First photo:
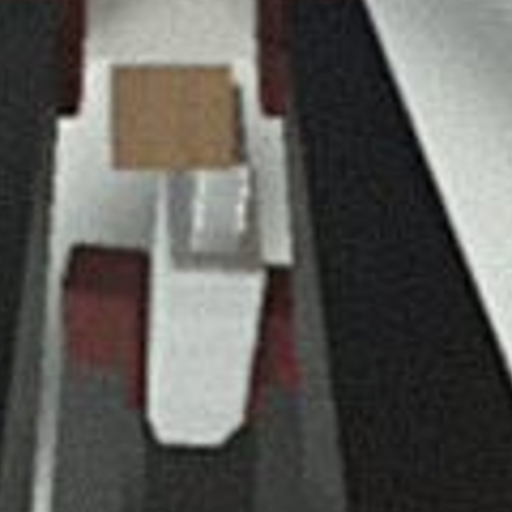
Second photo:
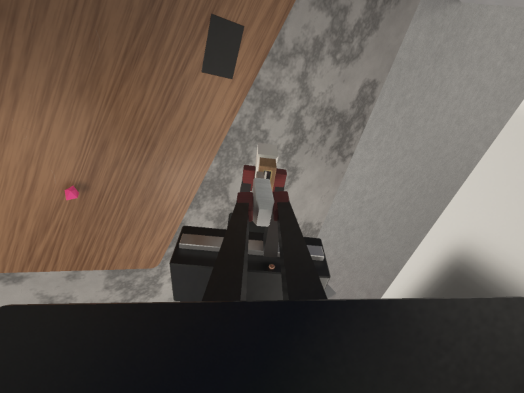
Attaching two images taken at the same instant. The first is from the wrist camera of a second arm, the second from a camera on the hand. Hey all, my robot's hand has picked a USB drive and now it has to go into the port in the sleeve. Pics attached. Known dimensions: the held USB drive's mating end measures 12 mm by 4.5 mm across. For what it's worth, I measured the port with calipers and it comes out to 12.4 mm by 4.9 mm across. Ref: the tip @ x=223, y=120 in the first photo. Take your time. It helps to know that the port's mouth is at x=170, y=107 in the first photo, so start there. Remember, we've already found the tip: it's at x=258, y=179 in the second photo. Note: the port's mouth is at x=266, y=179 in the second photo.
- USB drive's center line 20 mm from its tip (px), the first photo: x=205, y=267
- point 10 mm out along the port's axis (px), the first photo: x=170, y=184
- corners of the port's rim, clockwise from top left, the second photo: x=263, y=170, x=271, y=171, x=268, y=187, x=261, y=186
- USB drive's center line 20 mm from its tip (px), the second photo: x=261, y=196
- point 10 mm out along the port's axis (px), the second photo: x=266, y=187
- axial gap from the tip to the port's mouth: 2.0 mm
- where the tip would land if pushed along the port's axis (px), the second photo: x=258, y=177
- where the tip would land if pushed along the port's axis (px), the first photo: x=223, y=105
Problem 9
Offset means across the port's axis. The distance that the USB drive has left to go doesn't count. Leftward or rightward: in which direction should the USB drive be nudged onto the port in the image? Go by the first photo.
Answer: Leftward
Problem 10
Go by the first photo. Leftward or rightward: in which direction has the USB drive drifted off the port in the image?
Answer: Rightward
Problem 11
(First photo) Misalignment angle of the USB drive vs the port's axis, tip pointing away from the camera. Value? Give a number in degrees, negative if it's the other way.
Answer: +0.3
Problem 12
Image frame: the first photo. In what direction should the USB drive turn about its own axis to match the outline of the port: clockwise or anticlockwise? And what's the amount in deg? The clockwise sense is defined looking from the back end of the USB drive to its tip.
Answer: 1.0 degrees anticlockwise
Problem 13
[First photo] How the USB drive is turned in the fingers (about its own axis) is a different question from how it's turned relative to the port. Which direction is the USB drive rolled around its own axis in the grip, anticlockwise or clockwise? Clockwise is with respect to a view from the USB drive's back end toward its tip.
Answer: clockwise
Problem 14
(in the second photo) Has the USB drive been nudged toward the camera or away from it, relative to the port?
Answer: Toward it
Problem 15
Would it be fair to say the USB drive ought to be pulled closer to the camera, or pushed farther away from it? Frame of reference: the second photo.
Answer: pushed
